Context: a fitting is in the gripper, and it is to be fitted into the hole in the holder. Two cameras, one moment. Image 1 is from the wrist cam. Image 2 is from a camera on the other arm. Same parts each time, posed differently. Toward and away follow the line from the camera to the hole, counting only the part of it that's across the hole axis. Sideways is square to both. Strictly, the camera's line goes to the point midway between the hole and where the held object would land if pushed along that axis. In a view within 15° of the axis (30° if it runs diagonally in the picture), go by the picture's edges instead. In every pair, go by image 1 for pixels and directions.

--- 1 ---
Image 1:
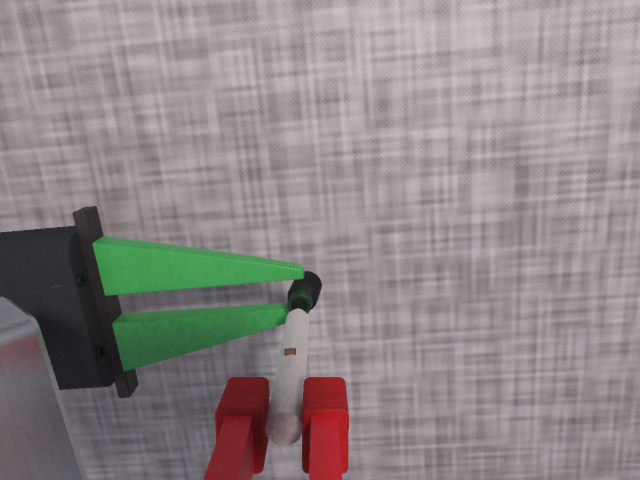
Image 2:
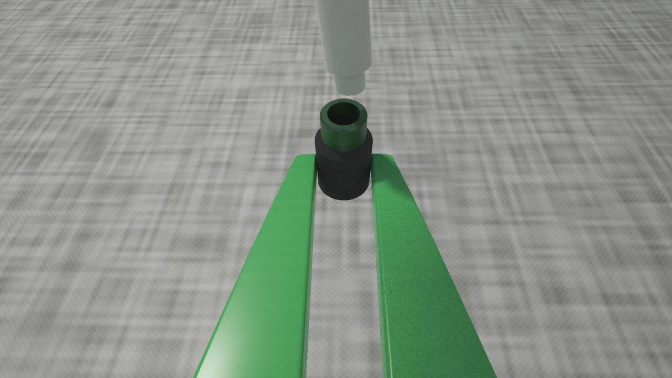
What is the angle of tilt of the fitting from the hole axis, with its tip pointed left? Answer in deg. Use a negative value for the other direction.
5
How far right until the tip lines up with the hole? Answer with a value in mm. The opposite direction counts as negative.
-1.2
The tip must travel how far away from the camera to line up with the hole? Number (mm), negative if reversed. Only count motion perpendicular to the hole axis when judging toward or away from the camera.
-0.9
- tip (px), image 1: (298, 315)
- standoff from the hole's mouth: 6.2 mm

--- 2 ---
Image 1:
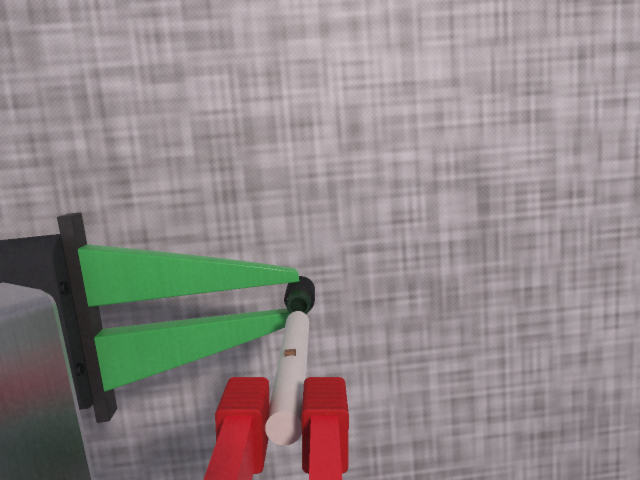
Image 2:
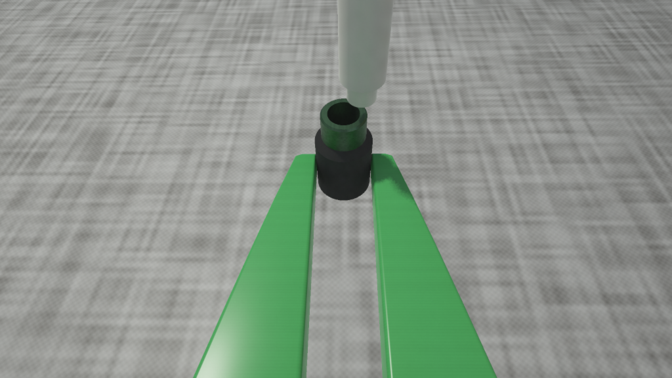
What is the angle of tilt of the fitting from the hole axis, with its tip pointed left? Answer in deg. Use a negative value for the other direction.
0
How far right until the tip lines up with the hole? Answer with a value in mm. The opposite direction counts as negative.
-0.5
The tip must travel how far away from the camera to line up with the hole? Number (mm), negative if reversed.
-3.5
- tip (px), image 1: (298, 317)
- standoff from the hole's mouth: 4.5 mm
